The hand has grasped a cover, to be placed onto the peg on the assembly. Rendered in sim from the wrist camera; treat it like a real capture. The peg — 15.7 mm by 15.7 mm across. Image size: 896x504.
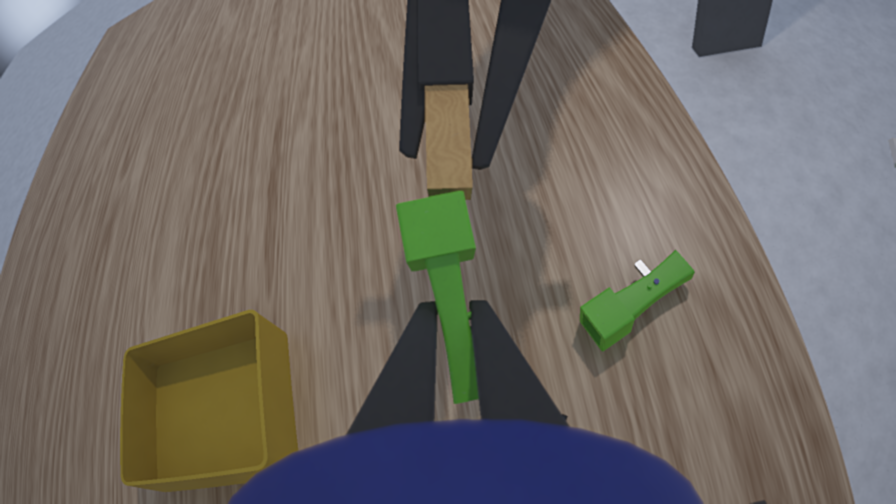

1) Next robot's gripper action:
Tilt the cover's rear end 10 degrees left, pivoting on its leading end. Shift the cover 7.0 mm right. Then guide it straight on.

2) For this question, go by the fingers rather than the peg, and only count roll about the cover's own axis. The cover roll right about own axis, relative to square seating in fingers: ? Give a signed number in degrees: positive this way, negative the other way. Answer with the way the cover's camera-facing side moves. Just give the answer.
0

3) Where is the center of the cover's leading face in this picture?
(430, 206)

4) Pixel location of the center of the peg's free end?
(449, 194)

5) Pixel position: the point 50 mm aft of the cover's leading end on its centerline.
(459, 344)

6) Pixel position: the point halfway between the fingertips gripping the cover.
(453, 305)

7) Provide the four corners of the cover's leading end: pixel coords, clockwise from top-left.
(394, 203), (463, 189), (462, 208), (401, 221)

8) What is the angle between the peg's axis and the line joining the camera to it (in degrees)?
73 degrees

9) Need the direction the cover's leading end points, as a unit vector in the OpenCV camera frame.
[-0.20, -0.96, 0.19]

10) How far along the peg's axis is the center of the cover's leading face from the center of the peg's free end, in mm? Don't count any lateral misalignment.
4.2 mm

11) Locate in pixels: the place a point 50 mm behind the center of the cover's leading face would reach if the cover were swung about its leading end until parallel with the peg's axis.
(434, 347)

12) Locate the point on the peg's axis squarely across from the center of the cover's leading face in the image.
(450, 205)

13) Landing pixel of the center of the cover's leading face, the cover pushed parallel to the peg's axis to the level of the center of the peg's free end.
(430, 195)

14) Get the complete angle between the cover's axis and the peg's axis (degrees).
10 degrees
